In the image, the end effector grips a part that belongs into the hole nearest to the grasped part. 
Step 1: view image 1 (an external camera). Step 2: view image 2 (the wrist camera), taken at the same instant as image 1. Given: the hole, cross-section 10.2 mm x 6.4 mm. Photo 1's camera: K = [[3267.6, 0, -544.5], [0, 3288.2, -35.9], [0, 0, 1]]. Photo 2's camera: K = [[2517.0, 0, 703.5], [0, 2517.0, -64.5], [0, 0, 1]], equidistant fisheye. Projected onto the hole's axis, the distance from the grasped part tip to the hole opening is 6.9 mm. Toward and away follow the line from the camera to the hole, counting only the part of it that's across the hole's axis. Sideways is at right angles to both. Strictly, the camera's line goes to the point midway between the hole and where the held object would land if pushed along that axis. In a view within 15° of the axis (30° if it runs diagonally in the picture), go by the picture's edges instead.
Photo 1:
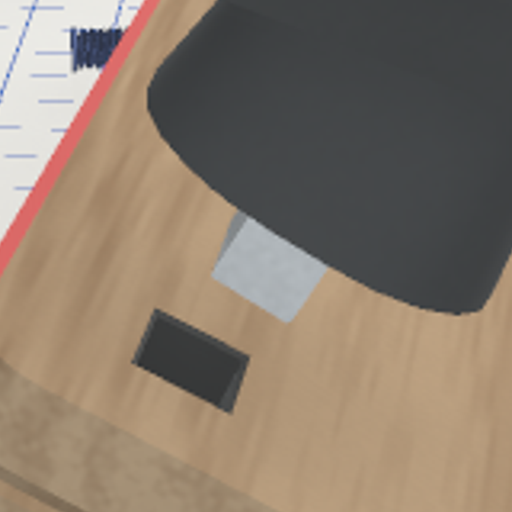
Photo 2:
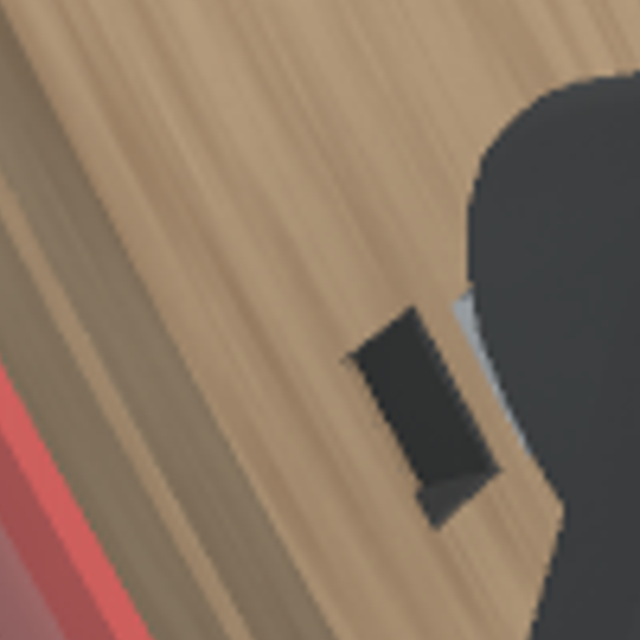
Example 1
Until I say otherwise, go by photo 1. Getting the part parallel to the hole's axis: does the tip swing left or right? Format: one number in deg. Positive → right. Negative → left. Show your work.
Tip at (257, 274)
10 mm back along its center line: (337, 155)
If it were straight, that would be at (325, 146)
The difference has a component of 14.8 px right
At about 15.89 px/mm, that's 14.8 / 15.89 = 0.9 mm
Its back end leans asin(0.9 / 10) = 5° that way, so its tip points left
Final answer: 5
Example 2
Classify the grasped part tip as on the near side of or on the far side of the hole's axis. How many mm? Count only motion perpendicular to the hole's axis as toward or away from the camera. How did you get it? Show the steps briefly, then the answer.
Photo 1: tip at (257, 274), hole at (192, 359)
Photo 2: tip at (512, 359), hole at (423, 417)
Let g be the gap along the axis, d the offset away from photo 1's camera, and s the offset to the right in photo 1
s ≈ 1.1 mm
In photo 1 it looks 7.0 mm out along the axis: 0.93 g + 0.37 d = 7.0
In photo 2 it looks -1.7 mm across the axis (down is positive): -0.97 d - 0.25 s = -1.7
Solving: g = 6.9 mm, d = 1.5 mm
Final answer: 1.5 mm to the far side
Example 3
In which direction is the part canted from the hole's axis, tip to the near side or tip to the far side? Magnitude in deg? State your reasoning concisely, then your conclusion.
Tip at (257, 274)
10 mm back along its center line: (337, 155)
If it were straight, that would be at (325, 146)
The difference has a component of 1.2 px to the near side
At about 4.61 px/mm, that's 1.2 / 4.61 = 0.3 mm
Its back end leans asin(0.3 / 10) = 2° that way, so its tip points to the far side
Final answer: 2° to the far side
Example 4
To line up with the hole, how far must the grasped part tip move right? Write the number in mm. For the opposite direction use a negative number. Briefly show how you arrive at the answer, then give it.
Tip at (257, 274), hole at (192, 359)
Gap along the axis ≈ 6.9 mm
Pushed straight in, it lands at (211, 360)
Its miss has a component of 17.6 px right
Scale that way ≈ 15.45 px/mm
Offset = 17.6 / 15.45 = 1.1 mm
Final answer: -1.1
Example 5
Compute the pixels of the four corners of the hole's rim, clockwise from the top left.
(159, 311), (245, 355), (226, 409), (137, 363)
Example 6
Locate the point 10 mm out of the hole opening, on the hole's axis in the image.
(258, 233)
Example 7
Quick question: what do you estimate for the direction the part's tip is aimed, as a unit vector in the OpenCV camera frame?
[-0.42, 0.81, 0.40]
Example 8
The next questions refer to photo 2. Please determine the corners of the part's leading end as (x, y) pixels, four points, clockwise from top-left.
(451, 306), (499, 263), (571, 409), (527, 456)
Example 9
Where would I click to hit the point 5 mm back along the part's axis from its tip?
(586, 338)
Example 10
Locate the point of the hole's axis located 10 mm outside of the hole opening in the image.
(555, 380)
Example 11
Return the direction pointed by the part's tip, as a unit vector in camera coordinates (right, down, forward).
[-0.82, 0.31, 0.48]
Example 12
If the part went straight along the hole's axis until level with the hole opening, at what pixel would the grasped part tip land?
(424, 385)
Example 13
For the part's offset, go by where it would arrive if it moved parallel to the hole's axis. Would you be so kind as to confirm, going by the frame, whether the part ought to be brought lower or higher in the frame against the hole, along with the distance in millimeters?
Lower, 1.7 mm
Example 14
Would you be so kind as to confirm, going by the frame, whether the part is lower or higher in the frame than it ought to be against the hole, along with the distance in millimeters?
Higher, 1.7 mm
